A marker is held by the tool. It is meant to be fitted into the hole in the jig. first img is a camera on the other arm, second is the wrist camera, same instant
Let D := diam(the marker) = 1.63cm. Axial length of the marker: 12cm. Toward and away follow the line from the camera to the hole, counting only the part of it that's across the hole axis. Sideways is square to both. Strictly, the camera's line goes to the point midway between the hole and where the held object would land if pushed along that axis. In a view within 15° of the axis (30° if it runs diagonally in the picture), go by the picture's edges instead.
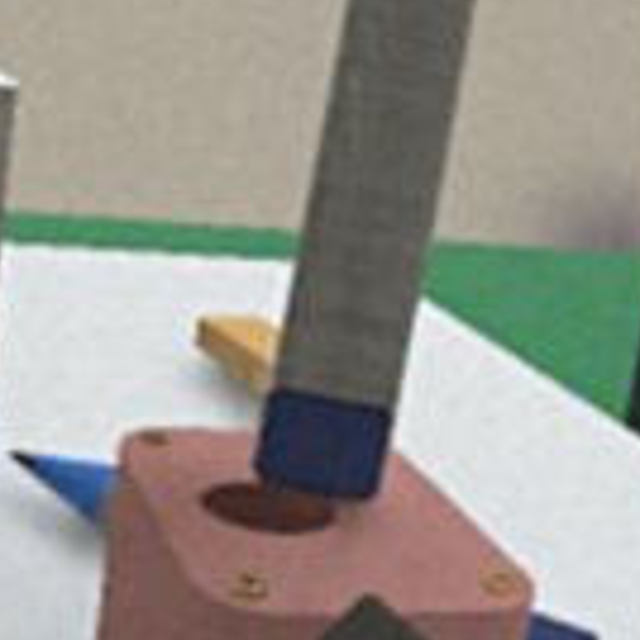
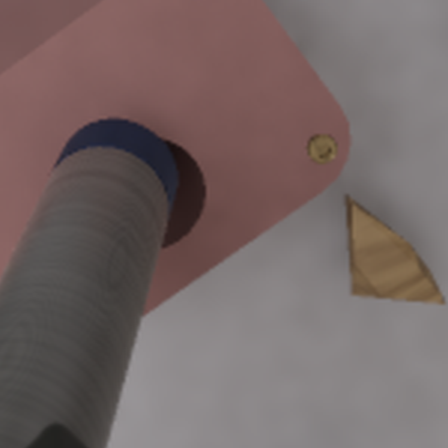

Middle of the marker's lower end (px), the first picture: (313, 488)
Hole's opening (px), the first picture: (268, 507)
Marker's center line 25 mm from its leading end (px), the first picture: (354, 291)
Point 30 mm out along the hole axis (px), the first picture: (304, 271)
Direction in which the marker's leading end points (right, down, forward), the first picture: [-0.20, 0.98, -0.06]
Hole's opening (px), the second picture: (144, 194)
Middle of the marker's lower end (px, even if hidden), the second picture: (118, 172)
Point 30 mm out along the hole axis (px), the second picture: (182, 287)
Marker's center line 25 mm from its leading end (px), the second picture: (89, 248)
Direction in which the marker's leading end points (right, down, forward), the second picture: [0.25, -0.22, 0.94]
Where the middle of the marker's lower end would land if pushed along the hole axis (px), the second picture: (116, 166)
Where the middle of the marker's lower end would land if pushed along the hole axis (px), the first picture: (310, 505)
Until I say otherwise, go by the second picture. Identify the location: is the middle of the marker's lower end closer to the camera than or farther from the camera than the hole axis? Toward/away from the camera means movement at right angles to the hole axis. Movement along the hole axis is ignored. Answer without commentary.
Closer
